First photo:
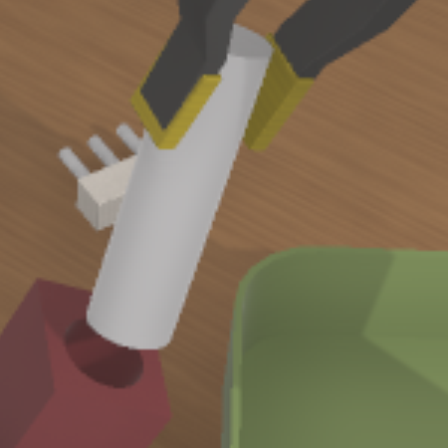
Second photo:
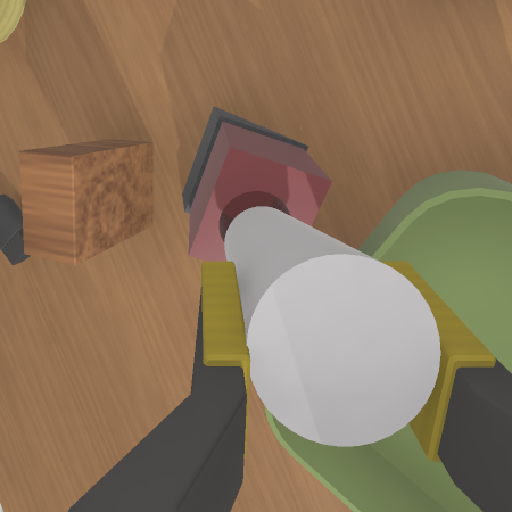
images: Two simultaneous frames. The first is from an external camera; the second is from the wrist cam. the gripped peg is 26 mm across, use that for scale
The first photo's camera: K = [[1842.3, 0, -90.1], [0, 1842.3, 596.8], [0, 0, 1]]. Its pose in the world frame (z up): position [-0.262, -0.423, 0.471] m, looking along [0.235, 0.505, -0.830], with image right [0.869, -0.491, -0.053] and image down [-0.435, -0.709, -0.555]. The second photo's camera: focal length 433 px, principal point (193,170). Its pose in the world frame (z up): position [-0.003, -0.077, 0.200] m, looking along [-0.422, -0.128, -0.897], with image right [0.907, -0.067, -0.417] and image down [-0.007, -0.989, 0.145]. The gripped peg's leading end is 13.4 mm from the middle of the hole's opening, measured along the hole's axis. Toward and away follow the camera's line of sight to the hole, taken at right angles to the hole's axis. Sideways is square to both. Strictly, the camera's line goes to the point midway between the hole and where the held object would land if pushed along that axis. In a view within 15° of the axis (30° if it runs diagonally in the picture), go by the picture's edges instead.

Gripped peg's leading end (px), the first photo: (128,326)
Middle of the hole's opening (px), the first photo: (104,352)
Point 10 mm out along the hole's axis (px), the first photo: (119,331)
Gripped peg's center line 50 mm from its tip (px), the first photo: (180,171)
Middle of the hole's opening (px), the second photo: (255,225)
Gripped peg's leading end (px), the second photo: (262,244)
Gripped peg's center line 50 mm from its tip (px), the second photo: (289,279)
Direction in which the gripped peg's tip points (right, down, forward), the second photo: [0.04, 0.01, 1.00]
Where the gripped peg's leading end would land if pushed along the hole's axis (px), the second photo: (257,227)
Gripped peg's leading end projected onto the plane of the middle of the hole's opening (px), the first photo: (107,355)

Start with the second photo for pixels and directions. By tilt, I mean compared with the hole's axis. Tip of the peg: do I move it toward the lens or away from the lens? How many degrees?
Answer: Toward the lens, 18°

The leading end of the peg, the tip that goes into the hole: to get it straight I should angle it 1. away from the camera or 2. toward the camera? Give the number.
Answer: 2

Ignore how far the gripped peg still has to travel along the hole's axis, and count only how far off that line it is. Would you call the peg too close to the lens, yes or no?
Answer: No

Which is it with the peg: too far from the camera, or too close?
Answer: Too far from the camera, 1 mm.

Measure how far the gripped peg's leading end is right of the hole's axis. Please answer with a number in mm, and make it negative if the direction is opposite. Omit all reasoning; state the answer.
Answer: 1

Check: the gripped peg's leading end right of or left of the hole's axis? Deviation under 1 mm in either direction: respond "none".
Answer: none
